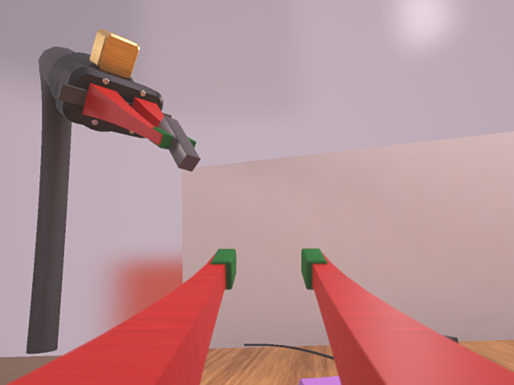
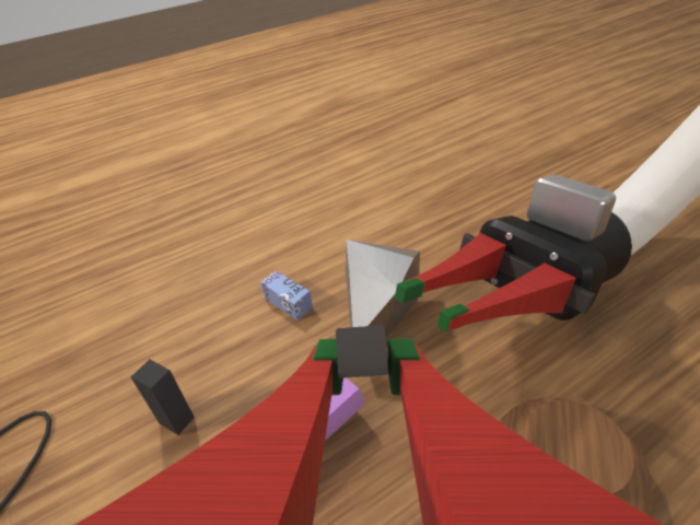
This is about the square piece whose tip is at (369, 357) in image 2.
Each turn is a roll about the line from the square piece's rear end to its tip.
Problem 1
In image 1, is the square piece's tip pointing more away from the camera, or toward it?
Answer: toward

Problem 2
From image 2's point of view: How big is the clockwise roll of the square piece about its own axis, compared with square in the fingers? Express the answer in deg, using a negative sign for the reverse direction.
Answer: -4

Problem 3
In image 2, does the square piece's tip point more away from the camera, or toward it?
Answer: away
